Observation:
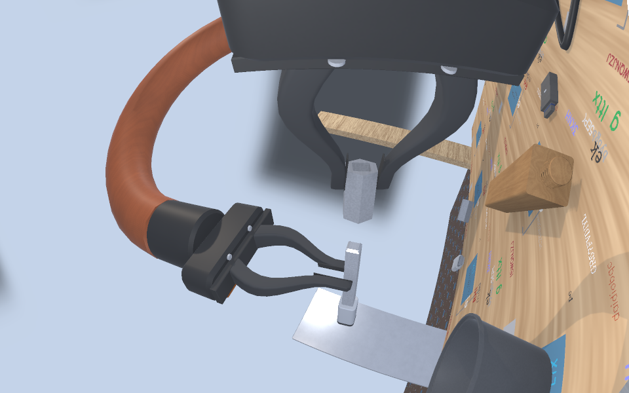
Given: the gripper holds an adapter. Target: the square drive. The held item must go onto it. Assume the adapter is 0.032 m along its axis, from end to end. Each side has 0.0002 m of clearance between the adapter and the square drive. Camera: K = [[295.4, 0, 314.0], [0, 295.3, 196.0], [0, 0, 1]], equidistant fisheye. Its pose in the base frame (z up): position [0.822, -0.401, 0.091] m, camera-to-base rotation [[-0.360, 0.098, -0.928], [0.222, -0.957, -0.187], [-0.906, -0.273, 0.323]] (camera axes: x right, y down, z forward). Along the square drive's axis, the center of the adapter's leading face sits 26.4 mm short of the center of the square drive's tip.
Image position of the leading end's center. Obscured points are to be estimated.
[357, 214]

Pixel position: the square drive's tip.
[354, 245]

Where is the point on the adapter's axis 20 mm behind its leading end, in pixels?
[359, 185]

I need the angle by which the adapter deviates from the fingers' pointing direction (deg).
29

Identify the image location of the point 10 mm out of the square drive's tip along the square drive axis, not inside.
[355, 235]

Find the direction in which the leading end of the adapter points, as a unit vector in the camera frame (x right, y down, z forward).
[0.01, 0.83, 0.55]

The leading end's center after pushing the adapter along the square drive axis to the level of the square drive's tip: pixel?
[354, 244]

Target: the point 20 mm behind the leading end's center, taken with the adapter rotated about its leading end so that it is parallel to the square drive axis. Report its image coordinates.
[359, 186]

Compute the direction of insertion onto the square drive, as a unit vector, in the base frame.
[-0.50, -0.87, -0.05]

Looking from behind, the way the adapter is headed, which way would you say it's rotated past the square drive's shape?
Counterclockwise.

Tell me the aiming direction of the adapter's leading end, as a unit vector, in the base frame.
[-0.43, -0.90, -0.05]

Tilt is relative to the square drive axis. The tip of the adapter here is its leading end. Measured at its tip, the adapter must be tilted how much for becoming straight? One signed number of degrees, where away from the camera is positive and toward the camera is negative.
+4°

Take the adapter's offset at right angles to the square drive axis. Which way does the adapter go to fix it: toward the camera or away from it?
Toward the camera, 1.7 mm.
